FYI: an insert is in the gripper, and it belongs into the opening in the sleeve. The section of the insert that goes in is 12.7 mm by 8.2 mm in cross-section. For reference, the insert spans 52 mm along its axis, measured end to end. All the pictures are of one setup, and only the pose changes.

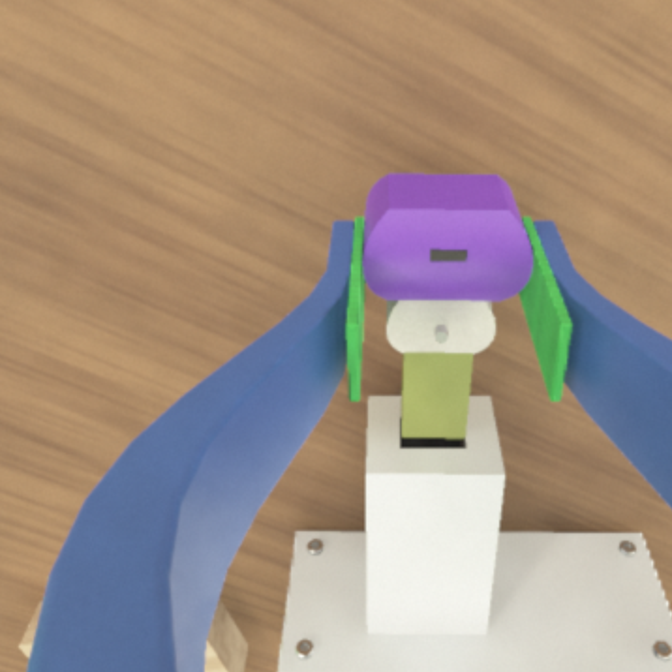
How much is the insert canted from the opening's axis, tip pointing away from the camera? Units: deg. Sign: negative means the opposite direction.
0
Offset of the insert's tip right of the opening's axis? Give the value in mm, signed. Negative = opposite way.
0.0
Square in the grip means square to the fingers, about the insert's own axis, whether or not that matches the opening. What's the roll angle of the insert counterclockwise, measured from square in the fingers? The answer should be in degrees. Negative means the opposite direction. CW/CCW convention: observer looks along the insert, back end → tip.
0
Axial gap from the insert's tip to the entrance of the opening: 2.5 mm

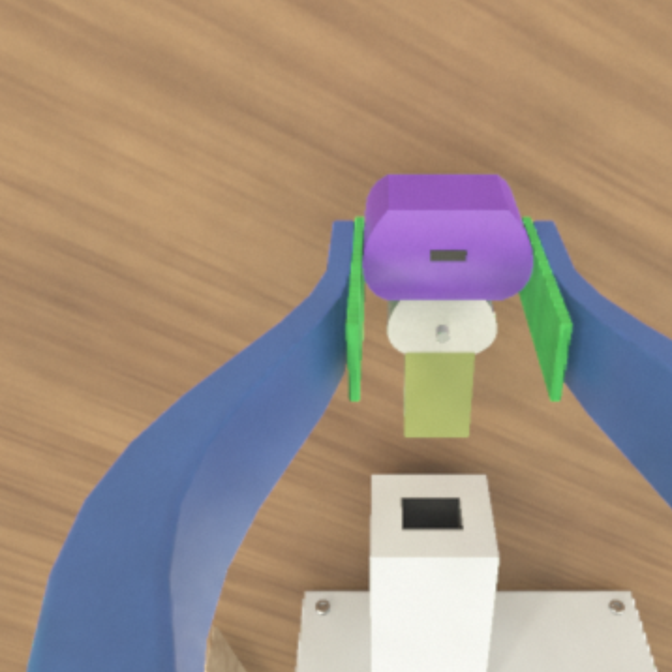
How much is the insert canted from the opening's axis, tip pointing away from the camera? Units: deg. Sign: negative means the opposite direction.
0
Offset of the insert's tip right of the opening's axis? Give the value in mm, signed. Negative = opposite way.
0.0
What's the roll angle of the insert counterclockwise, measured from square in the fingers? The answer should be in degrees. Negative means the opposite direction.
0
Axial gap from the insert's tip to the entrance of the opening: 26.2 mm

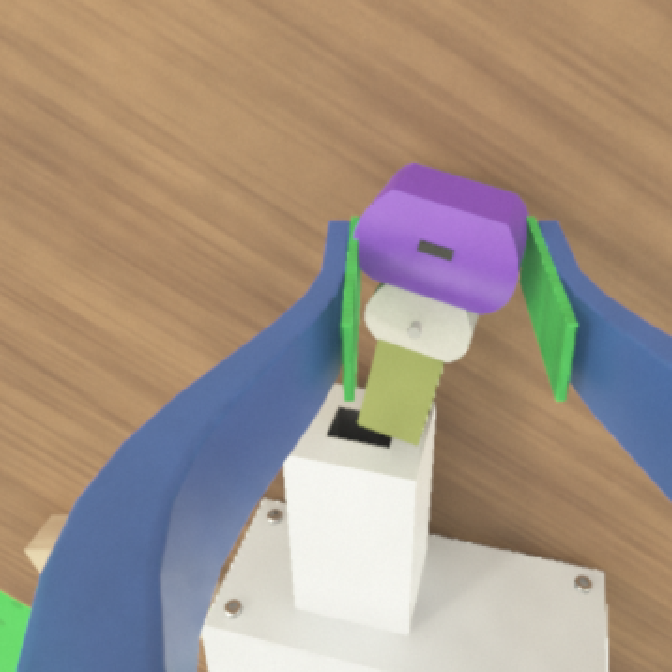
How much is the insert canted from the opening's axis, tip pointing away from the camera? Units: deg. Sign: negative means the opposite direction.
-2
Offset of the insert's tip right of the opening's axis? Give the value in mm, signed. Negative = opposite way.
6.0
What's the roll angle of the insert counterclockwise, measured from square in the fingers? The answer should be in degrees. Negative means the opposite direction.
-16
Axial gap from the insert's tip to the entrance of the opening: 3.2 mm

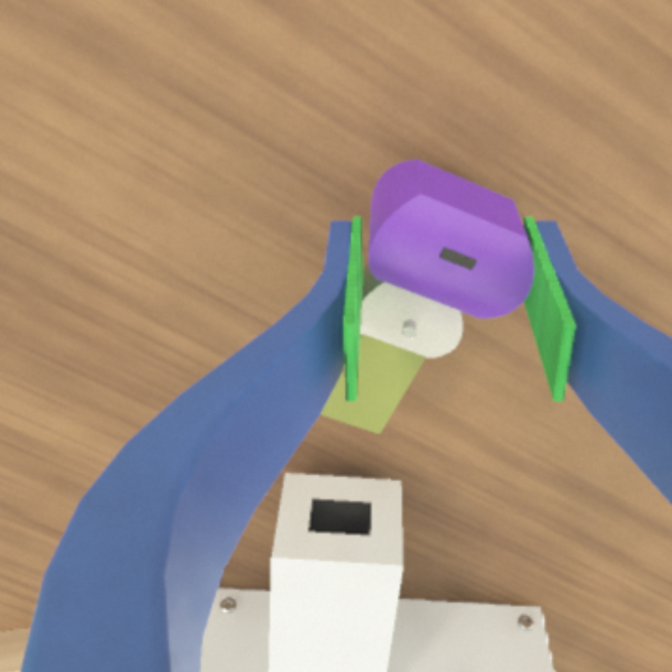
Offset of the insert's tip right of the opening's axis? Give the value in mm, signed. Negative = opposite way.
0.1
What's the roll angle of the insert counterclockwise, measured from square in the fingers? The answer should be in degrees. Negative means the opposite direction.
0
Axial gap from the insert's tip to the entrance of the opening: 27.7 mm

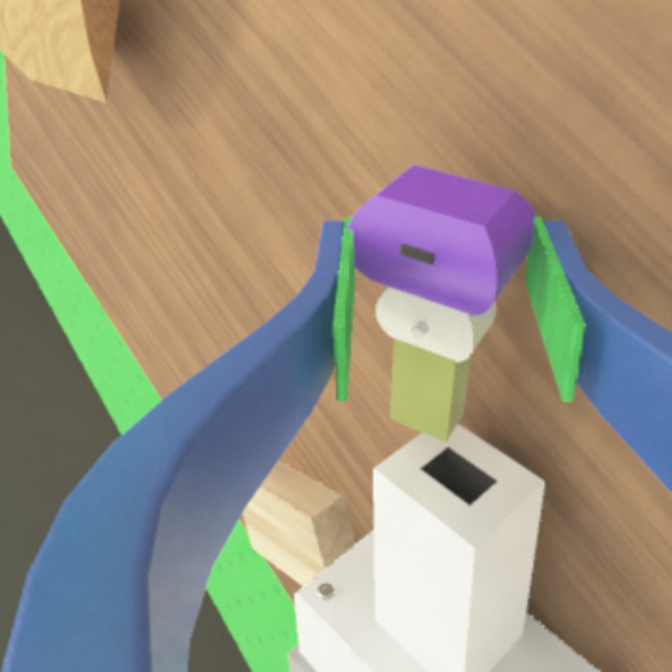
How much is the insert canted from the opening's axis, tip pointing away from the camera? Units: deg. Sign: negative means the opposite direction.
2
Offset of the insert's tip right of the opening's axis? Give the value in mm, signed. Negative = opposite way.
-7.0
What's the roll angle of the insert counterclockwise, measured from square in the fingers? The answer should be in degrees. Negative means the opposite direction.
-29
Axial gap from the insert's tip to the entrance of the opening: 8.9 mm

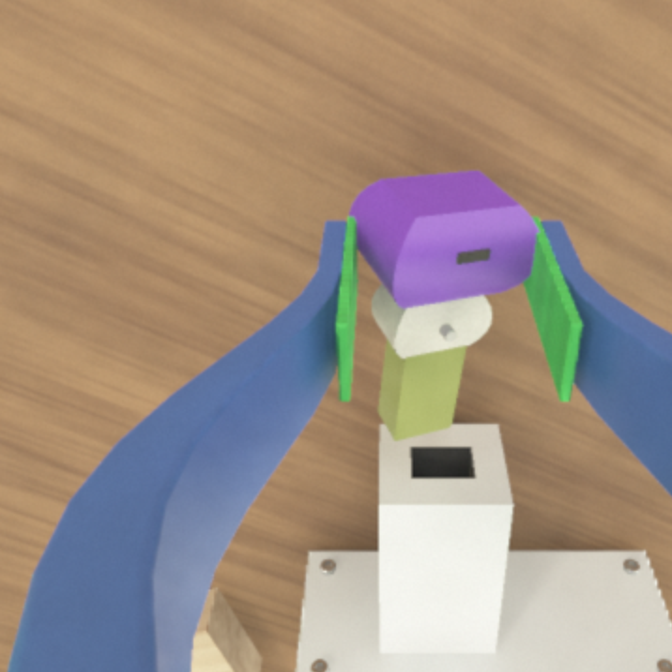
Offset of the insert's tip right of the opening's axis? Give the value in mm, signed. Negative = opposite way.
-6.1
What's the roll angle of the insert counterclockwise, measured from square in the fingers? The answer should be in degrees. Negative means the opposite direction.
23
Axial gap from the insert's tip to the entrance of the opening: 11.6 mm

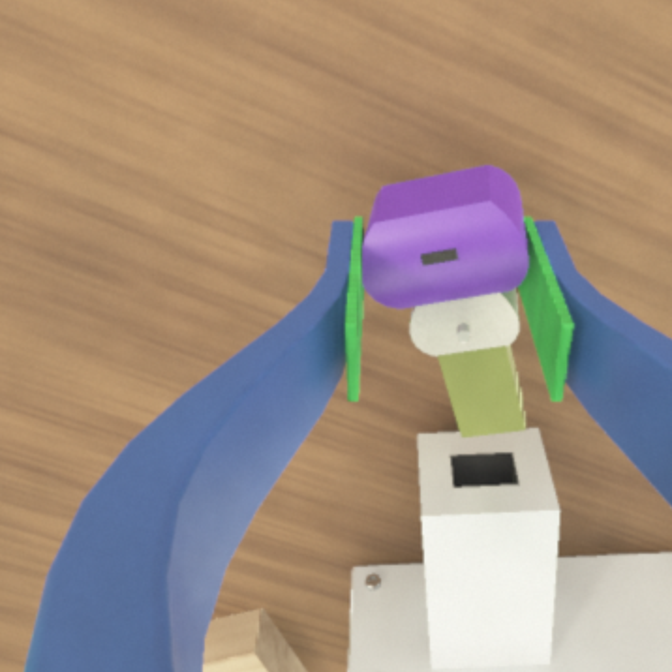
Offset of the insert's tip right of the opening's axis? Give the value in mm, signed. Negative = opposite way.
2.0
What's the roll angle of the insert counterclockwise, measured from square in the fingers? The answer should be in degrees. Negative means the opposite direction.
-6
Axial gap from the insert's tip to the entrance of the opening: 11.3 mm

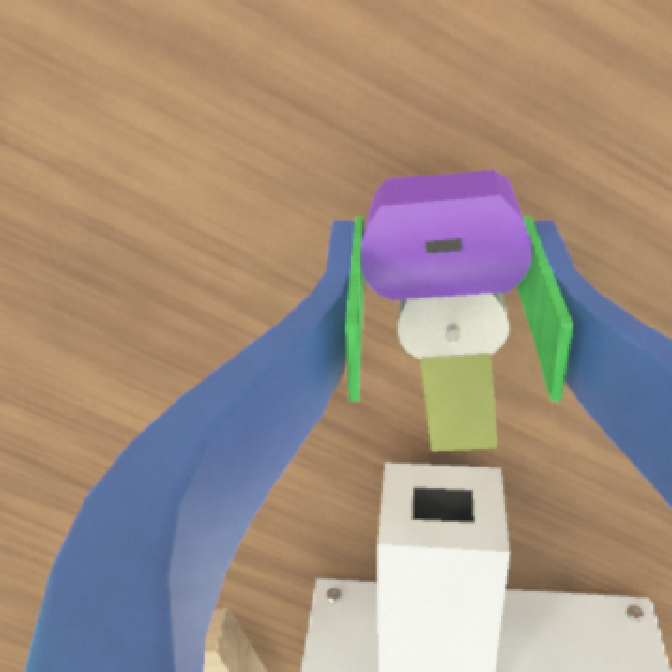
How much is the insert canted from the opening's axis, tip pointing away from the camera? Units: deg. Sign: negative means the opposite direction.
-6
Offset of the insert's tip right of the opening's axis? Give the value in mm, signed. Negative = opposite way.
3.4
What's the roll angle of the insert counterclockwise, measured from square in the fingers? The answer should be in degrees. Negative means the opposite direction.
-4
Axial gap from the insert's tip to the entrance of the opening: 23.1 mm
